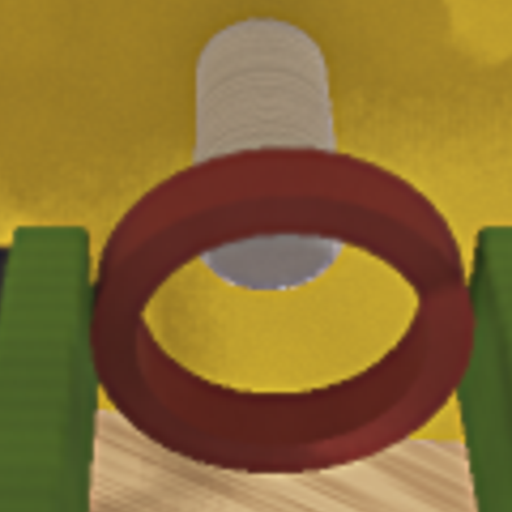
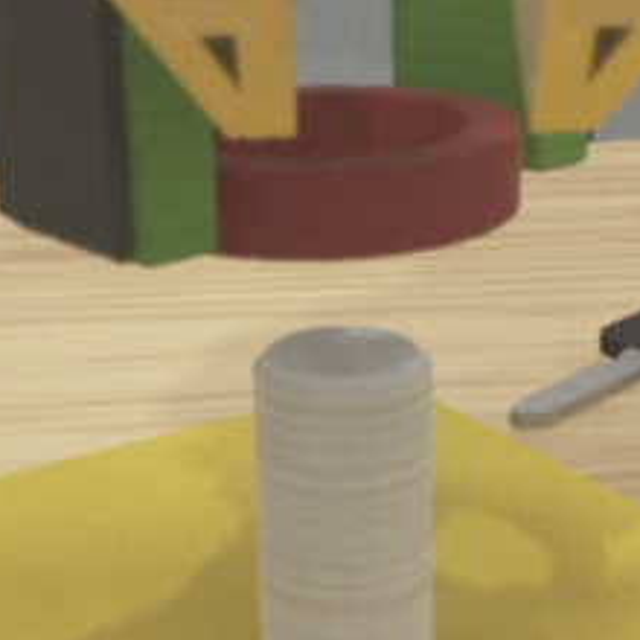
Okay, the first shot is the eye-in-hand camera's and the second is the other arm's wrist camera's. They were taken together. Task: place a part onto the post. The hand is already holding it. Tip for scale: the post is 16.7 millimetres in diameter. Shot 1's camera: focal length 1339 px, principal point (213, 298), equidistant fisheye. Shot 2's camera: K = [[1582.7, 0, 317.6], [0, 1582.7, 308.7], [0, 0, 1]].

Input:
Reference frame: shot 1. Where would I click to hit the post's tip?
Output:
(269, 242)
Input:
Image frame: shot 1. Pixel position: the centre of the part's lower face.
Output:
(280, 295)
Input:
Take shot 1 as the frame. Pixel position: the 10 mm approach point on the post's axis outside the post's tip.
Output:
(273, 304)
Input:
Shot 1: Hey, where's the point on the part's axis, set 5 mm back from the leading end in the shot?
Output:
(282, 330)
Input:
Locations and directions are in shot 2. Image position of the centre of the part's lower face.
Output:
(316, 204)
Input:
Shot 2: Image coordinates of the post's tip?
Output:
(342, 349)
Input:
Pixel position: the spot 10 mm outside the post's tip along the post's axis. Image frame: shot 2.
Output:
(340, 245)
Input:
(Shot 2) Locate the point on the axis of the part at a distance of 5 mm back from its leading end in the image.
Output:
(315, 150)
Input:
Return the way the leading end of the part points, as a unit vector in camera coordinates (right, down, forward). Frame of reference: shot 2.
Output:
[0.02, 0.95, 0.32]
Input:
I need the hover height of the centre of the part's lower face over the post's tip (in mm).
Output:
13
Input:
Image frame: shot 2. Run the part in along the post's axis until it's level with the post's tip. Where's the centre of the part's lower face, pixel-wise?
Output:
(319, 338)
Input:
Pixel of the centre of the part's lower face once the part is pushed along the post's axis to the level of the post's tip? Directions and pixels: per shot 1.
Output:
(275, 214)
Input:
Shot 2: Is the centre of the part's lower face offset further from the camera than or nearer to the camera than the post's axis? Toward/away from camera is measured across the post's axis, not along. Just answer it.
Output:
Further
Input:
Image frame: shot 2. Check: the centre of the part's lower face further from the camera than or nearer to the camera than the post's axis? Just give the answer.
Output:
Further
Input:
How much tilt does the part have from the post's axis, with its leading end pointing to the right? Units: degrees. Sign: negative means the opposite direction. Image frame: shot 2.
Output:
0
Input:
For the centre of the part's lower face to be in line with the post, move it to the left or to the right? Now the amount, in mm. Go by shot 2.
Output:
2 mm right
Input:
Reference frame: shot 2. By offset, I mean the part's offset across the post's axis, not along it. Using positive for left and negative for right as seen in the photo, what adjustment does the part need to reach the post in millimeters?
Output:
-2 mm
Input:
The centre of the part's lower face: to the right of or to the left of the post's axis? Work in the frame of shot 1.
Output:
Right
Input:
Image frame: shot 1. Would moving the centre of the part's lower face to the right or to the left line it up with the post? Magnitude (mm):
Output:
1 mm left
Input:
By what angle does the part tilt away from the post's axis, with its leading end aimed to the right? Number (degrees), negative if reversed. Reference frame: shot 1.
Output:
0
